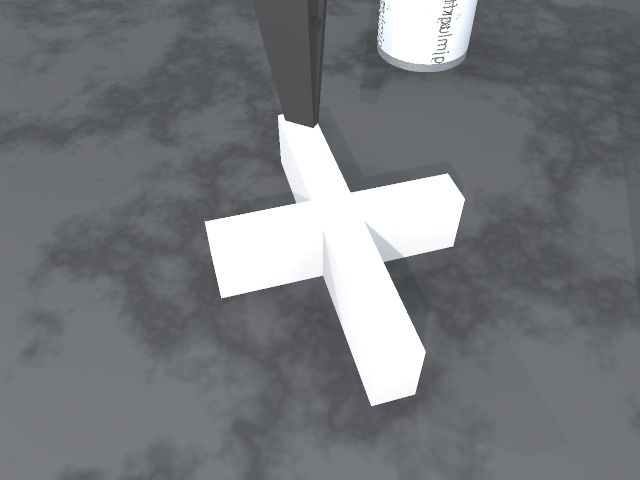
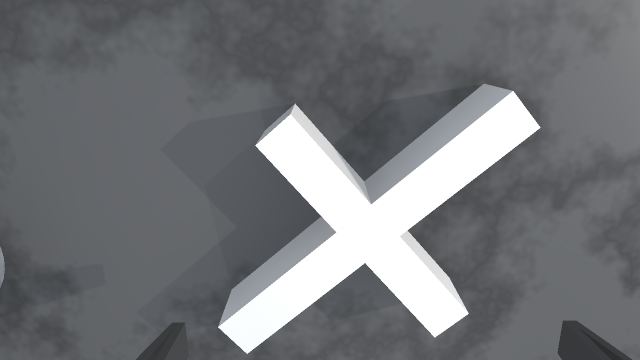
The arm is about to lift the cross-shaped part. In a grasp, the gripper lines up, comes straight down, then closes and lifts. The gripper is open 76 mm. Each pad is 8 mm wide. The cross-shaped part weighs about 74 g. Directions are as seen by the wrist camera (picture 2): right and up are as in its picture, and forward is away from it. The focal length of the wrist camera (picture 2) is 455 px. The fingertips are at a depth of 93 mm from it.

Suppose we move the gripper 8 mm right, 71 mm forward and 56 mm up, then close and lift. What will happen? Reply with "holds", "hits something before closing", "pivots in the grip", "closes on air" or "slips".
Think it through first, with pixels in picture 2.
Open fingertips: [265, 115] and [476, 113]
Their height above the table: 4 mm
Way in: a finger hits the cross-shaped part at [508, 111].
Answer: hits something before closing

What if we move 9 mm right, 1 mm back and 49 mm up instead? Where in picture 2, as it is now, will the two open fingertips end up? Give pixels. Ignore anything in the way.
[231, 99] and [610, 96]

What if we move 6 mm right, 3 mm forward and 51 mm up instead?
[221, 91] and [581, 88]

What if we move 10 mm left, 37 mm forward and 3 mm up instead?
[190, 283] and [457, 281]

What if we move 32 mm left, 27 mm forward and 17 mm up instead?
[98, 236] and [385, 234]

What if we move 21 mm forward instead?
[211, 309] and [514, 307]

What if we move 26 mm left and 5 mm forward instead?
[71, 330] and [423, 328]
